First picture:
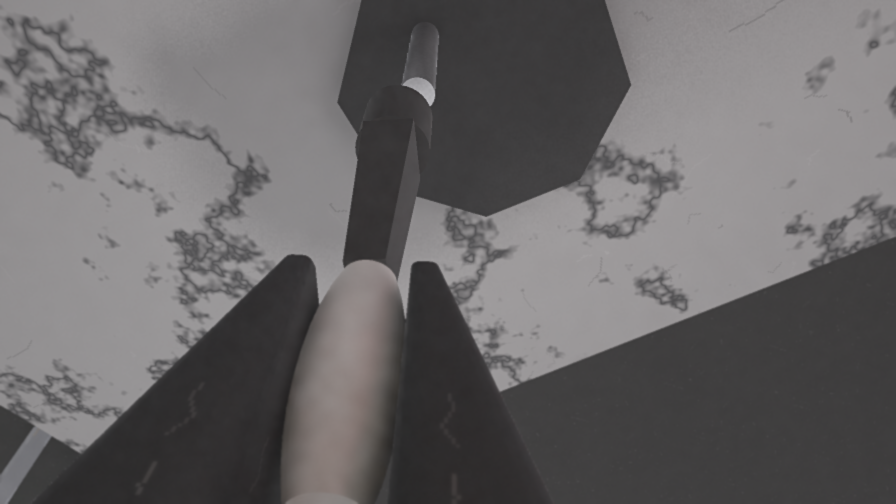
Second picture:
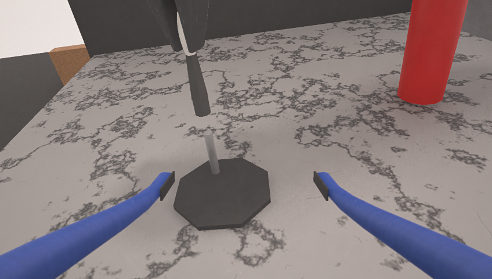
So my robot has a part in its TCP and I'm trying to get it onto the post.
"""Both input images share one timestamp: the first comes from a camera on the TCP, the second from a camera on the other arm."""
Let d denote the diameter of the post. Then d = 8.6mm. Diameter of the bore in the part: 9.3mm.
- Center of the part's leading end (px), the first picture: [398, 116]
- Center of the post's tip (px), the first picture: [417, 94]
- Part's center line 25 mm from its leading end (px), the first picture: [388, 172]
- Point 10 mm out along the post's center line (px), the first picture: [415, 110]
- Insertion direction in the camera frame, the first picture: [0.01, -0.60, 0.80]
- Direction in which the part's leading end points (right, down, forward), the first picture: [0.01, -0.60, 0.80]
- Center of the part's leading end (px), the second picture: [203, 113]
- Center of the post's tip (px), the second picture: [207, 132]
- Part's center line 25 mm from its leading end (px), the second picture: [198, 88]
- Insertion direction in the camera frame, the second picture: [0.11, 0.83, 0.54]
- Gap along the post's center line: 20 mm
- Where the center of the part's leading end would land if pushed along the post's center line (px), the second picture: [206, 130]
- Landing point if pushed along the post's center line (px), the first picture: [405, 84]

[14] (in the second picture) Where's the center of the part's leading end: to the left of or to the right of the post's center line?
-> Left

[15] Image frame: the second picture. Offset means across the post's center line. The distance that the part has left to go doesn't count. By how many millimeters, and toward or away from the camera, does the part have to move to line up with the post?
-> 4 mm toward the camera.

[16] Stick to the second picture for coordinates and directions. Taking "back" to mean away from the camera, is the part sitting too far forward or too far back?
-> too far back

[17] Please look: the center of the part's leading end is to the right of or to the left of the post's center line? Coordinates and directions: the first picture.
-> Left

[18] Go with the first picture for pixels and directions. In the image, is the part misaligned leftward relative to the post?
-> Yes
